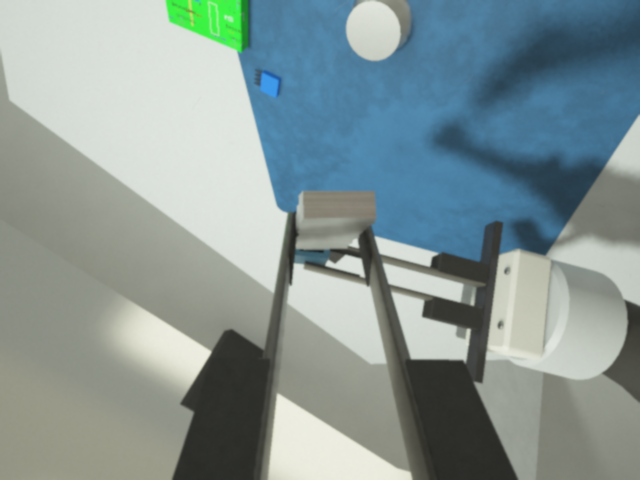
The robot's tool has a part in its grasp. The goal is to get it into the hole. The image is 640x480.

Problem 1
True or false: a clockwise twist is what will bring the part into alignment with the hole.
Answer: True
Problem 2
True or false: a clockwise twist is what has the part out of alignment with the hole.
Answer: False
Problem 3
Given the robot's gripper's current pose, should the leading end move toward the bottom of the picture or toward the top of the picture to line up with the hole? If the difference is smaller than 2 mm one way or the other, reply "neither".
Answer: neither
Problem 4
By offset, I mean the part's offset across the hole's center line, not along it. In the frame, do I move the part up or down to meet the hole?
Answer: up
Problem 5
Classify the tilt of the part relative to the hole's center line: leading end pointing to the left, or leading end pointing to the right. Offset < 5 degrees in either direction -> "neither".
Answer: neither
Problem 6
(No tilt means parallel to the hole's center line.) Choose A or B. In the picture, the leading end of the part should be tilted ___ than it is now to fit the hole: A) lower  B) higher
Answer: A
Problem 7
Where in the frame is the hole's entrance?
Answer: (312, 247)
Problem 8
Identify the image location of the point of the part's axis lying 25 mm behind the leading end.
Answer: (320, 237)
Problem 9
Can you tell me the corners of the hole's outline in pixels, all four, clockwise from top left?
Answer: (300, 242), (324, 245), (324, 252), (300, 250)
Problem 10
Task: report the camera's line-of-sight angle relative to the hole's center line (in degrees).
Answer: 11.6 degrees
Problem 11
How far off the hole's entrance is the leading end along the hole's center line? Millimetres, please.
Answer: Unclear from nearly end-on: about 0 to 16 mm. A side view would help.
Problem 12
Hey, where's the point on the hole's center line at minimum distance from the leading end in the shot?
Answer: (313, 243)
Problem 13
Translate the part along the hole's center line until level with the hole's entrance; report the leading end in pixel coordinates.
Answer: (315, 249)
